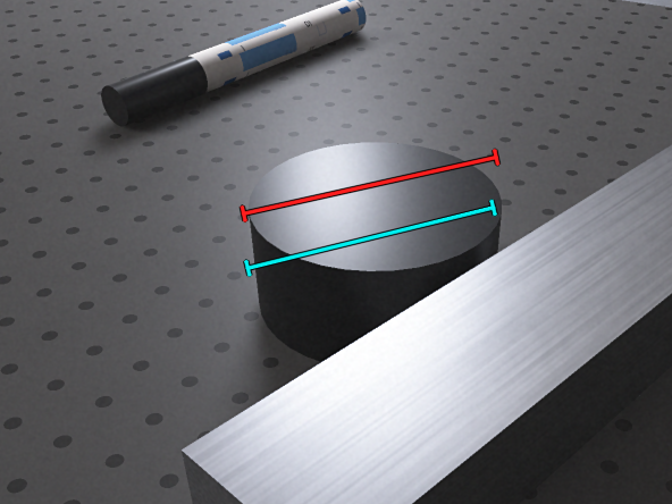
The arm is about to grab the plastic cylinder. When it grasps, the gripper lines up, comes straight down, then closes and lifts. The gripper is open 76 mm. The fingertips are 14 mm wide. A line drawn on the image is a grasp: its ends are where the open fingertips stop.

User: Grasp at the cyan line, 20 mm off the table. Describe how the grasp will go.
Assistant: It's held firmly, and lifts cleanly.
